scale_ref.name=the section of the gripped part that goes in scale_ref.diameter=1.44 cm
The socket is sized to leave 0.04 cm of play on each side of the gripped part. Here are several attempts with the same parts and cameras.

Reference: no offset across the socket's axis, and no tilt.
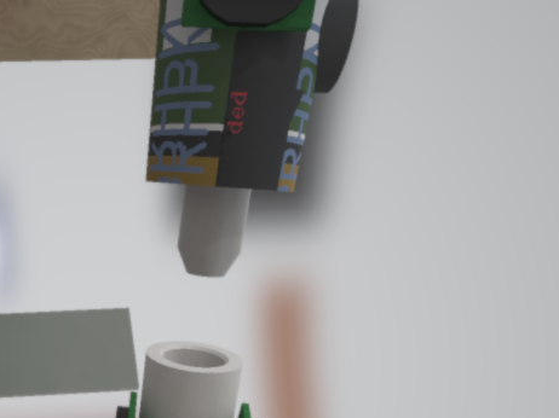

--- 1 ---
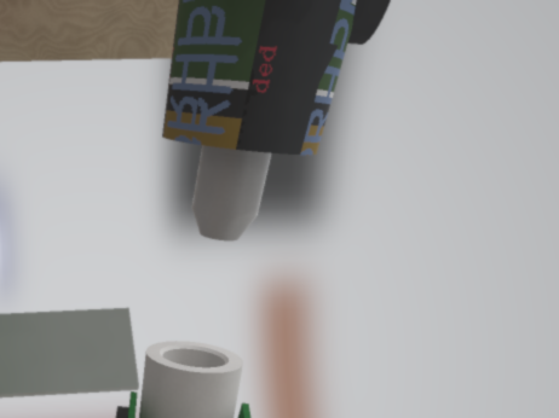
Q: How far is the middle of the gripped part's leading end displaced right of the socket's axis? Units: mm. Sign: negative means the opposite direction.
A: +1.9
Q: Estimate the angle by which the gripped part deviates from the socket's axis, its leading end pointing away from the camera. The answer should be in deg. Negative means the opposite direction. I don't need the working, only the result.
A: +7
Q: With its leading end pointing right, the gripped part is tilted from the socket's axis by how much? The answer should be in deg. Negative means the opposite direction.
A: -3
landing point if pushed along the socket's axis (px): (201, 356)

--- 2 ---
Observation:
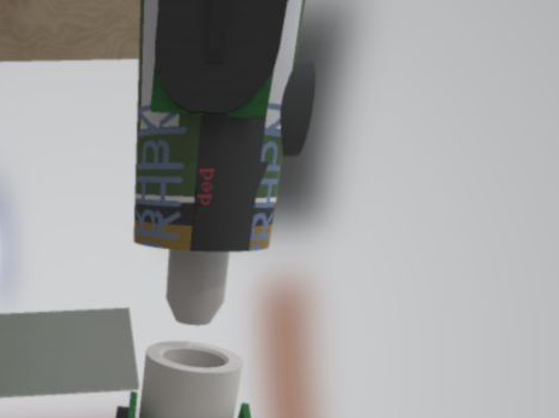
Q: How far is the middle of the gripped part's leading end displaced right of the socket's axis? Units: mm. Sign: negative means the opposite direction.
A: -1.4
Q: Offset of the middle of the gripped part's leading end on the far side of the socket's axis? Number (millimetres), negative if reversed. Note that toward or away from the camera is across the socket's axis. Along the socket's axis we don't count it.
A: +5.9
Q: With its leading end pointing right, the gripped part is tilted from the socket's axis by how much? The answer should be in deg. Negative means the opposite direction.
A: +3
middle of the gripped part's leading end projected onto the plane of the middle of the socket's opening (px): (189, 347)

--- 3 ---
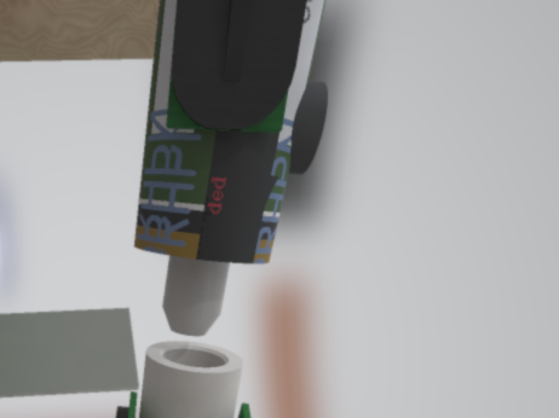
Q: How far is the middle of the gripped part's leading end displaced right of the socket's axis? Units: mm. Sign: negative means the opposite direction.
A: -2.3
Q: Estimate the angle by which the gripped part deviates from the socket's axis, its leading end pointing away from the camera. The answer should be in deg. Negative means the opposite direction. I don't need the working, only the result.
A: -2
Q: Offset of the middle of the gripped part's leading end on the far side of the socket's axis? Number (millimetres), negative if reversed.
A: +3.3
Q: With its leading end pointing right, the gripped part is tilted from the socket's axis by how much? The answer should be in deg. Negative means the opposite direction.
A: -1
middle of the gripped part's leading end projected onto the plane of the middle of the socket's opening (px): (185, 350)

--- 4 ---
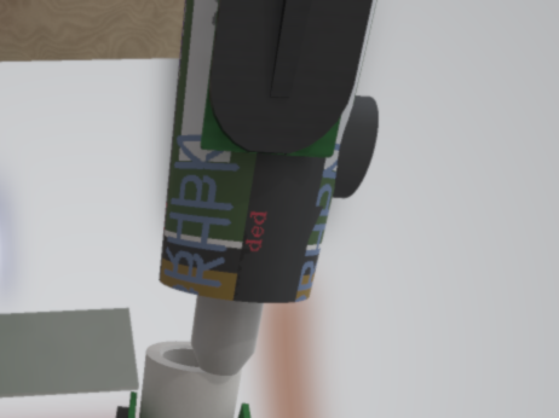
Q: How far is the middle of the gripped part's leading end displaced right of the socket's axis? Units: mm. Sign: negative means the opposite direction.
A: +6.2
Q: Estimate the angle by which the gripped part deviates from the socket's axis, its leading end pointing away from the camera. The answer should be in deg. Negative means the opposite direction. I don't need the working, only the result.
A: 0
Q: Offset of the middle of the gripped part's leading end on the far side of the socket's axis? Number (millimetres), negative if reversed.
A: -7.8
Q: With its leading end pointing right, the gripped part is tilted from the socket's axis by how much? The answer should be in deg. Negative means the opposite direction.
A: 0
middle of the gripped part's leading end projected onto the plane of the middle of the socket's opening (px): (218, 369)

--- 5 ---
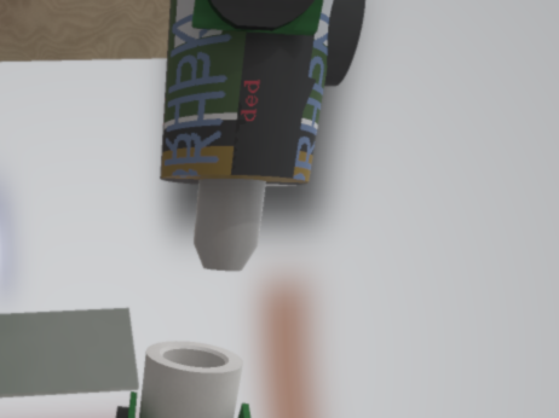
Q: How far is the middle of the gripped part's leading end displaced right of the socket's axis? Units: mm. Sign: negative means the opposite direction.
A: +3.7
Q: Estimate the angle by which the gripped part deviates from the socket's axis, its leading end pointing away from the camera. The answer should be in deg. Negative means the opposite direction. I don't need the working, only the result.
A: -4
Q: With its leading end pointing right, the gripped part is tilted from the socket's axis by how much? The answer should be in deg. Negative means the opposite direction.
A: +2
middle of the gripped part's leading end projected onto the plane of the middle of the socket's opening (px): (209, 357)

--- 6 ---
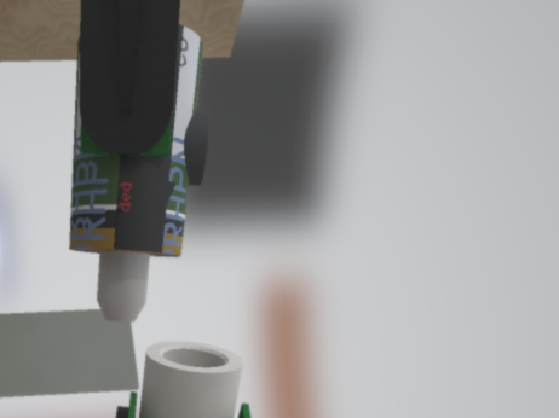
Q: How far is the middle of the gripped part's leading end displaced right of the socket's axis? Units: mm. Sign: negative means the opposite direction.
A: -20.6
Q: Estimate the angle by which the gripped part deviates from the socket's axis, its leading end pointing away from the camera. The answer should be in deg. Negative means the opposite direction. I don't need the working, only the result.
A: -10
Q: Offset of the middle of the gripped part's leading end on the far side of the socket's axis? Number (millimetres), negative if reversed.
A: +22.8
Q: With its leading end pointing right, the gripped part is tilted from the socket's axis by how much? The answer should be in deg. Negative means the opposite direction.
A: +1
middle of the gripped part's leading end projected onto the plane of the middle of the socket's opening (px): (119, 323)

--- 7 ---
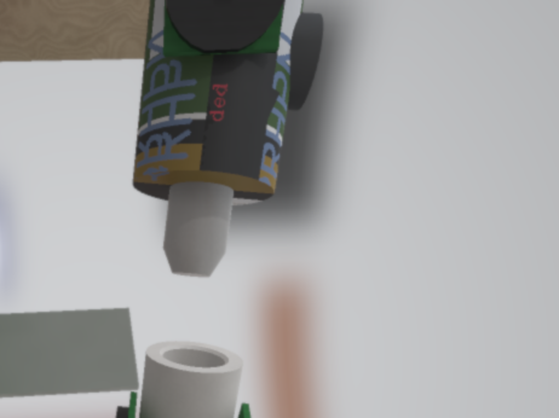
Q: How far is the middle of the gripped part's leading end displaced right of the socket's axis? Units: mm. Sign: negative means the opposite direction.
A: -3.2
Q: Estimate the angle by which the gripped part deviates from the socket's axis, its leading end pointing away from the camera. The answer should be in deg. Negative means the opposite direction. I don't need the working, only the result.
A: -14
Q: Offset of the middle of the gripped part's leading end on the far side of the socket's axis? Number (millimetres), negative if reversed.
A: -1.1
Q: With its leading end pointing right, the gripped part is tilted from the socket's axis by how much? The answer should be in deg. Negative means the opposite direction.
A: +1
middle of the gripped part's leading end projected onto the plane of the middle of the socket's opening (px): (180, 355)
